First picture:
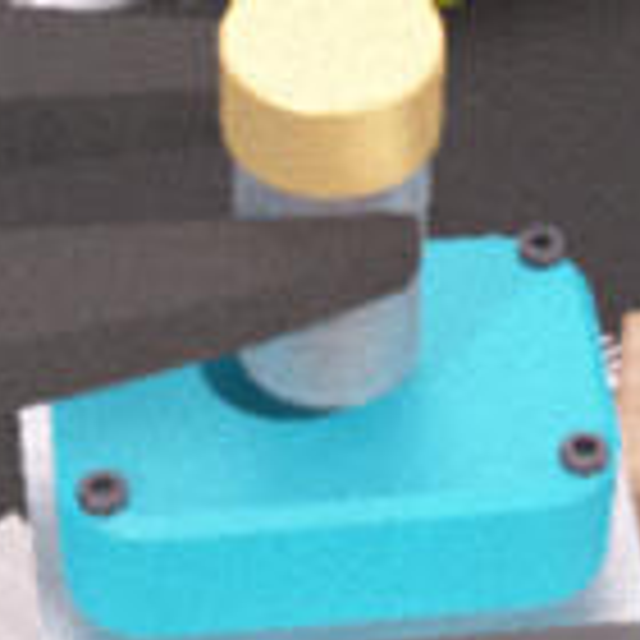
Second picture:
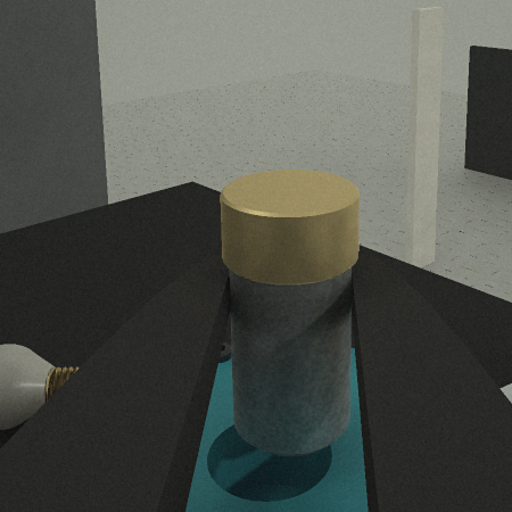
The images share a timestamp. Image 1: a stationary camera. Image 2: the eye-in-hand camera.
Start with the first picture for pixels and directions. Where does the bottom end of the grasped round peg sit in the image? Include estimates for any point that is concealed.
(329, 353)
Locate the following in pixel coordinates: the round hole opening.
(290, 353)
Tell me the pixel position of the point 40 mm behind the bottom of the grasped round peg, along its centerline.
(331, 83)
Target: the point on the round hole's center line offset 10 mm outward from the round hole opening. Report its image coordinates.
(290, 291)
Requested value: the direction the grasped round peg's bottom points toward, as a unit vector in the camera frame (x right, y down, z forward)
[0.01, 0.55, 0.84]
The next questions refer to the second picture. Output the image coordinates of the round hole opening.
(269, 454)
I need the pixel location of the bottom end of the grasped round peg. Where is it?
(292, 423)
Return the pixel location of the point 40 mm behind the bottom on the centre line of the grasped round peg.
(290, 223)
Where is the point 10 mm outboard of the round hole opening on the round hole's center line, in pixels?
(269, 406)
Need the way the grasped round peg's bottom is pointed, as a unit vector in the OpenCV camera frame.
[0.00, 0.98, 0.21]
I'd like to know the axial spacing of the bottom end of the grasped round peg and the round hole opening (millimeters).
3.3 mm
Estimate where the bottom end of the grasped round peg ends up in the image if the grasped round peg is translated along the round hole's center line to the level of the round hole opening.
(292, 439)
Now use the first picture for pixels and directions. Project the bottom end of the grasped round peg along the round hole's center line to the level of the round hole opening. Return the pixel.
(329, 374)
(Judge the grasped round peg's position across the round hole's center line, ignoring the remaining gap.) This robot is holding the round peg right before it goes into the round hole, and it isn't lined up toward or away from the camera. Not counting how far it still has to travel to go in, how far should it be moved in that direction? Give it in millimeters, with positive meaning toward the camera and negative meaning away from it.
-3.5 mm
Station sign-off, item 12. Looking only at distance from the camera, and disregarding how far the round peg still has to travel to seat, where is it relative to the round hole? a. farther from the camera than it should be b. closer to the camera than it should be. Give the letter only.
b
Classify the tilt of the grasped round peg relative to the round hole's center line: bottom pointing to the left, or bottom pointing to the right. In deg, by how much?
0.0 deg
